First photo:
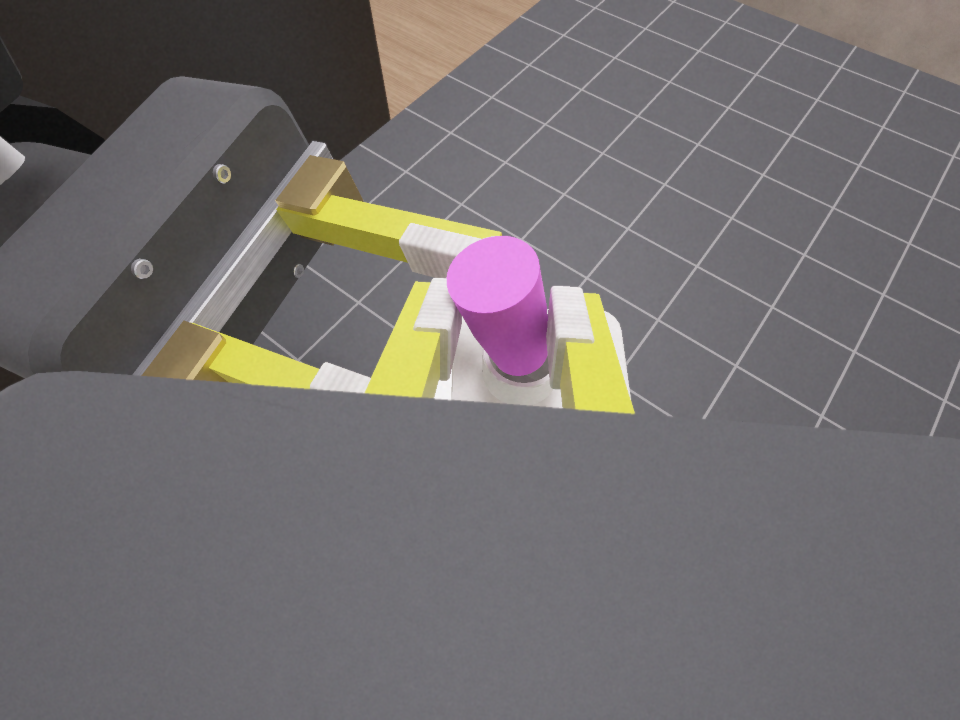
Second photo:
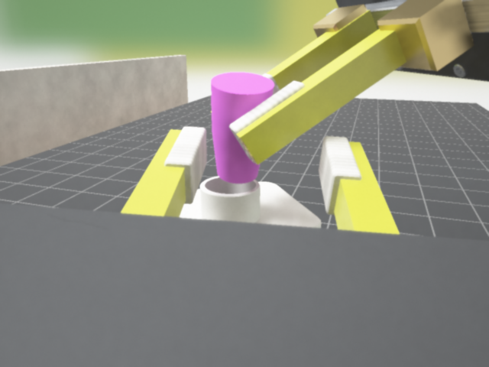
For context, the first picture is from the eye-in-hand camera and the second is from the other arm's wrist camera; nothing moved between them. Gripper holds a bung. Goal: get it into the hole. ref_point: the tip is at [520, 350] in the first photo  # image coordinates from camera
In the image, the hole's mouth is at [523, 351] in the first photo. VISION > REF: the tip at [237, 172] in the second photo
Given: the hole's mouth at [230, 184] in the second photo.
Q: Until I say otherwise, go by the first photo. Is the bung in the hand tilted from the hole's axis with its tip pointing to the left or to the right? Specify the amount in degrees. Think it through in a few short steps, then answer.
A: Tip at [520, 350]
30 mm back along its center line: [496, 285]
If it were straight, that would be at [529, 286]
The difference has a component of 32.7 px to the left
At about 4.48 px/mm, that's 32.7 / 4.48 = 7.3 mm
Its back end leans asin(7.3 / 30) = 14° that way, so its tip points to the right
=> 14° right
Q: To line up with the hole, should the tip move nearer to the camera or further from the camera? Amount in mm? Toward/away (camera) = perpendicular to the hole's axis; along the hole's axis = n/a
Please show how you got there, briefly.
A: The first photo: tip at [520, 350], hole at [523, 351]
The second photo: tip at [237, 172], hole at [230, 184]
Let g be the gap along the axis, d the offset away from the first photo's camera, and s the offset to the right in the first photo
s ≈ -0.7 mm
In the first photo it looks 0.0 mm out along the axis: 0.48 g + 0.88 d = 0.0
In the second photo it looks 4.5 mm out along the axis: 0.94 g - 0.05 d + 0.34 s = 4.5
Solving: g = 4.9 mm, d = -2.7 mm
=> 2.7 mm further
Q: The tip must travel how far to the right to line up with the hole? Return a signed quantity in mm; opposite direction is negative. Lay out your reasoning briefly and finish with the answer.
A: Tip at [520, 350], hole at [523, 351]
Gap along the axis ≈ 4.9 mm
Pushed straight in, it lands at [519, 359]
Its miss has a component of 2.5 px to the left
Scale that way ≈ 3.55 px/mm
Offset = 2.5 / 3.55 = 0.7 mm
=> 0.7
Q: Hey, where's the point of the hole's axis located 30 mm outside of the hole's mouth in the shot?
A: [532, 290]
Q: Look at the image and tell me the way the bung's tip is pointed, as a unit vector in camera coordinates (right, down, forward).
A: [0.24, 0.47, 0.85]
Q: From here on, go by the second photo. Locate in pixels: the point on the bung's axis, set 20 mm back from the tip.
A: [240, 123]
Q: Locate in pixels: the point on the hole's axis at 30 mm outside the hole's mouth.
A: [229, 105]
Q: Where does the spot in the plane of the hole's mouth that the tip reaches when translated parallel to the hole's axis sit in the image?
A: [237, 184]
